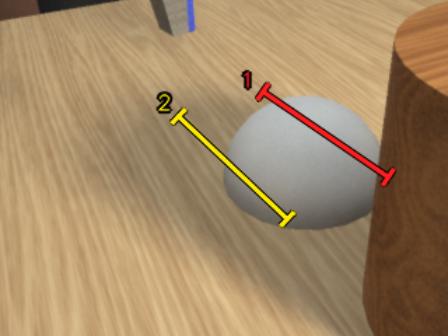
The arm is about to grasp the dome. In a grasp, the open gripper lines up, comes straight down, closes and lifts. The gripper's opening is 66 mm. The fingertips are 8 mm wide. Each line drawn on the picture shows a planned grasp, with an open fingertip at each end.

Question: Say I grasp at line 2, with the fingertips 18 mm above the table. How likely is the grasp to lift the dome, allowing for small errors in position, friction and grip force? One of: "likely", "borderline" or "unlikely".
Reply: unlikely
